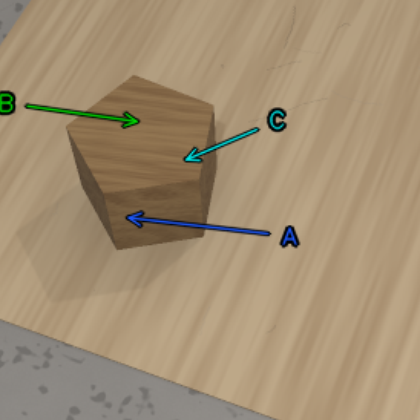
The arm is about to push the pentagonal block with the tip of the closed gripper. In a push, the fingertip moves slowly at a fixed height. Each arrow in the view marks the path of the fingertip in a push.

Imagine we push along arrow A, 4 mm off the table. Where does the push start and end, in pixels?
From (268, 233) to (128, 217)

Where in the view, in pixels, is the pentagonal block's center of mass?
(148, 165)

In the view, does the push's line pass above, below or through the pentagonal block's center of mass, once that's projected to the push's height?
Below it

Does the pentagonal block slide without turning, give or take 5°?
No.
